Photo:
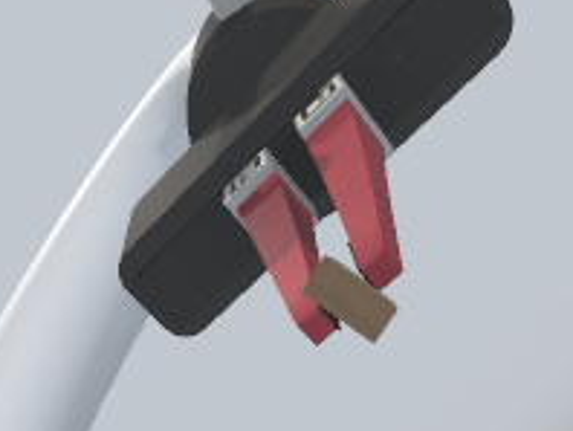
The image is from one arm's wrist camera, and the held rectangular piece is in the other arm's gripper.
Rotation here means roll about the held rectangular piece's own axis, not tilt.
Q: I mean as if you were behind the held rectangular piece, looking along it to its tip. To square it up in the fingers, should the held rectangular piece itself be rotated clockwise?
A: no
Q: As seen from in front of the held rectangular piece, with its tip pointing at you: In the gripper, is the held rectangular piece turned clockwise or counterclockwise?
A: counterclockwise
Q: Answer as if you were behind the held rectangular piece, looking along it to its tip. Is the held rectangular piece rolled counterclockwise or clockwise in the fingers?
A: clockwise
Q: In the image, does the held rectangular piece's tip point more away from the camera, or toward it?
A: toward
